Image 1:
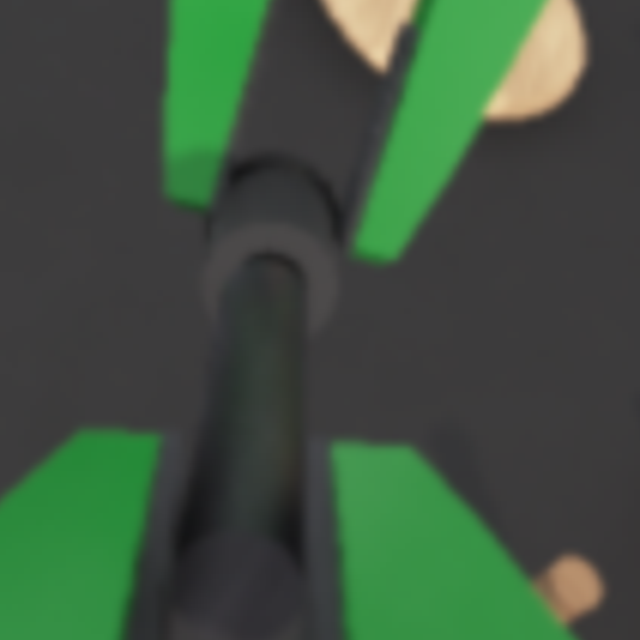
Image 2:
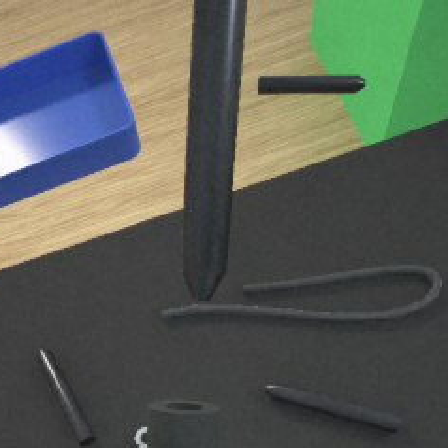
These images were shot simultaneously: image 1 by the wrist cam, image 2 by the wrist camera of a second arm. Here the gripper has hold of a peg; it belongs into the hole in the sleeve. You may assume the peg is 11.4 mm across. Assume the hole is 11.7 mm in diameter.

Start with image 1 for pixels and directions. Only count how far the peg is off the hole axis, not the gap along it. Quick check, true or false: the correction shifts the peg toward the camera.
False
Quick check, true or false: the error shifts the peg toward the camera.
True
